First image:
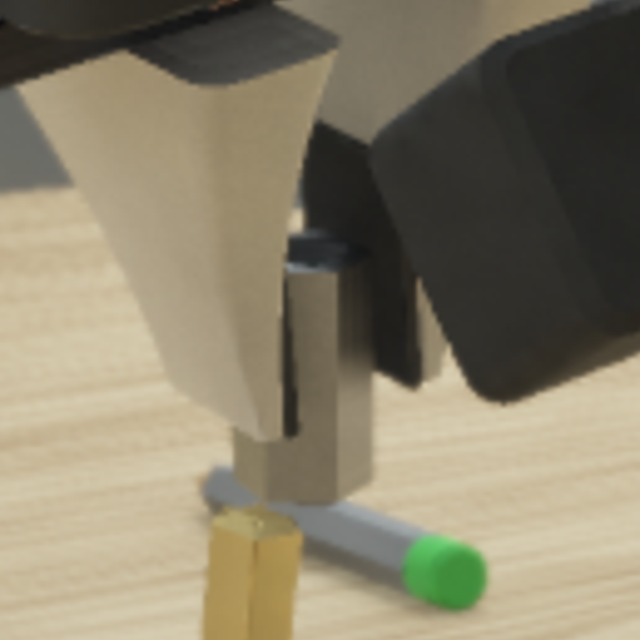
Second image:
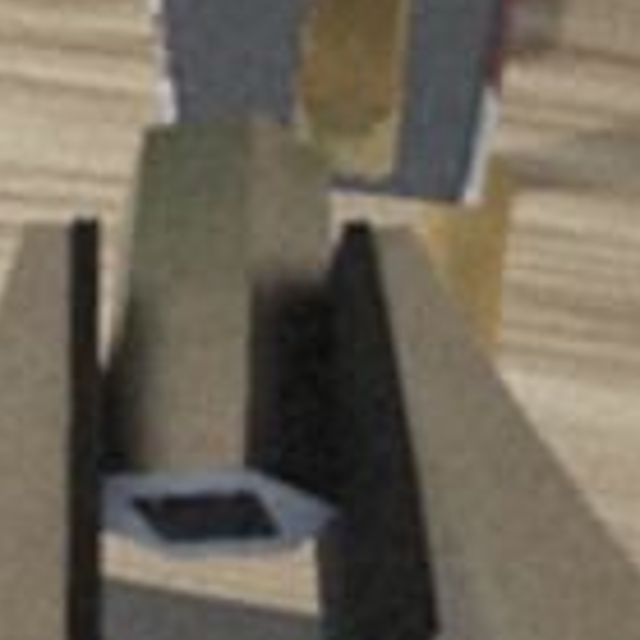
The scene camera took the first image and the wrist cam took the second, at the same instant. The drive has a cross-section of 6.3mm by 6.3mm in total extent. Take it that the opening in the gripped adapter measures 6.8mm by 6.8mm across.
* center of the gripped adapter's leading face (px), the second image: (225, 175)
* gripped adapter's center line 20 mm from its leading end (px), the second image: (210, 468)
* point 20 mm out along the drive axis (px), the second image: (295, 445)
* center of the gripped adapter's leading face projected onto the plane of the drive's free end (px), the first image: (301, 498)
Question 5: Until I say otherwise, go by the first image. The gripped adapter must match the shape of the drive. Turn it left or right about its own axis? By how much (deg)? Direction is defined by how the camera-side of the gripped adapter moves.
left, 13.7°
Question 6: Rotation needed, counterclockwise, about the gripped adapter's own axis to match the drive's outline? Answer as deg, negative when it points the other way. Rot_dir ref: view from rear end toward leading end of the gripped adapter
-13.7
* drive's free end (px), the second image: (342, 153)
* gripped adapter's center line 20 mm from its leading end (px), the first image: (302, 280)
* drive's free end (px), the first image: (258, 512)
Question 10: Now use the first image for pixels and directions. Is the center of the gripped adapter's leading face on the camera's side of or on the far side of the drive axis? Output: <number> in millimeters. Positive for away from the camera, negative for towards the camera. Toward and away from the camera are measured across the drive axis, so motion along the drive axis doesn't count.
6.1
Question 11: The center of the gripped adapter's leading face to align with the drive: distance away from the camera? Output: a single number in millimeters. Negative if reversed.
-6.1
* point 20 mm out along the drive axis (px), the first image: (279, 303)
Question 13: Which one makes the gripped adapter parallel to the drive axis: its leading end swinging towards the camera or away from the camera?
towards
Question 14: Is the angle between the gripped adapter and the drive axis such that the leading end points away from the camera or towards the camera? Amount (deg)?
away, 5.9°
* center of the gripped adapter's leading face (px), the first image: (303, 482)
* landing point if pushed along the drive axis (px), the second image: (229, 157)
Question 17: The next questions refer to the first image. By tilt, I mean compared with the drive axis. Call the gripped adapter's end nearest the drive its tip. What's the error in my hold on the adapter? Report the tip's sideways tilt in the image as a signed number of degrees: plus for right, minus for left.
5.8°
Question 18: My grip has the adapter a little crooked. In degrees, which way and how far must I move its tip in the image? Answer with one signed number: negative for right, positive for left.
5.8°
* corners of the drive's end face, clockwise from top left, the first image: (219, 507), (259, 500), (297, 516), (257, 523)
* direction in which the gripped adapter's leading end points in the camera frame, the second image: [0.13, -0.82, 0.57]
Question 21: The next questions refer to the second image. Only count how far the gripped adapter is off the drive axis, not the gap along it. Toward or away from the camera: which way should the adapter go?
Toward the camera
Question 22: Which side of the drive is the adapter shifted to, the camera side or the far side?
The far side, 2.4 mm.
